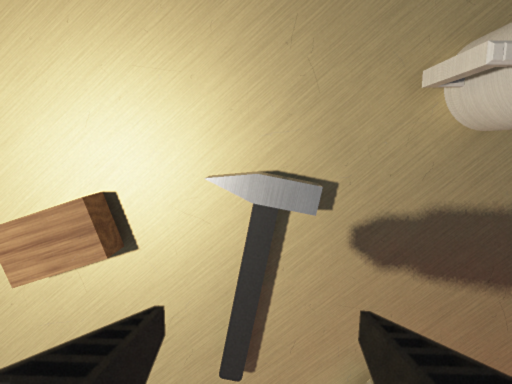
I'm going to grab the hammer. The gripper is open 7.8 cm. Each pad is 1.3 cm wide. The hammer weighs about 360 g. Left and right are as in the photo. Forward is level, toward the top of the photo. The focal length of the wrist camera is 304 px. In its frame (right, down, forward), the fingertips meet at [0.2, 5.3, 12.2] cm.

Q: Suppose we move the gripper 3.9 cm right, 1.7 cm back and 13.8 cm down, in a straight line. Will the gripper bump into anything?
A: Yes

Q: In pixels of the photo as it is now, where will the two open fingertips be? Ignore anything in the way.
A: [263, 248] and [354, 250]

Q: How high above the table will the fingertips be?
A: 1.1 cm
